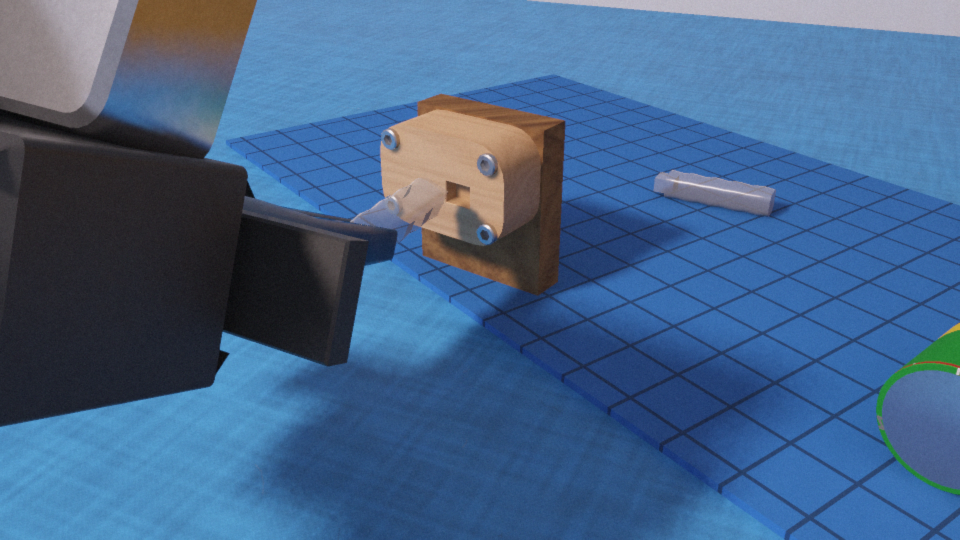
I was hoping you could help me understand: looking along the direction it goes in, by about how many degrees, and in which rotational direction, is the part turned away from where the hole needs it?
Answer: 23.1° clockwise
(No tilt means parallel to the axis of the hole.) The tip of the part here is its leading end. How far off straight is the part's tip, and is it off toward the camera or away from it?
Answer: 6.8°, away from the camera
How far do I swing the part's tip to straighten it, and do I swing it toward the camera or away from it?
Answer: 6.8°, toward the camera
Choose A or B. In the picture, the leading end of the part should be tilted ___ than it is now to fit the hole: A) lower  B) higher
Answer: A
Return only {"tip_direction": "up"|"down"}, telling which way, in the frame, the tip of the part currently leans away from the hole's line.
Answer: {"tip_direction": "up"}
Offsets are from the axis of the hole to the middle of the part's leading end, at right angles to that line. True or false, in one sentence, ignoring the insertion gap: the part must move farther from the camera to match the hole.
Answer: True, it must move farther from the camera.
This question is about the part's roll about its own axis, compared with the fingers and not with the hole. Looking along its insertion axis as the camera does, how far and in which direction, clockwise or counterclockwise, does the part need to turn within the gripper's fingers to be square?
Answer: It needs to turn 23.1° counterclockwise in the fingers.
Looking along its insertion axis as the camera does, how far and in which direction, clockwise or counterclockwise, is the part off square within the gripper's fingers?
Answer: It's 23.1° clockwise off square in the fingers.
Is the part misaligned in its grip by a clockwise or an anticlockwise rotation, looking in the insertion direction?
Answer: Clockwise
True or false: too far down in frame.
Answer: False
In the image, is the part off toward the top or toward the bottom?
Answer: Top
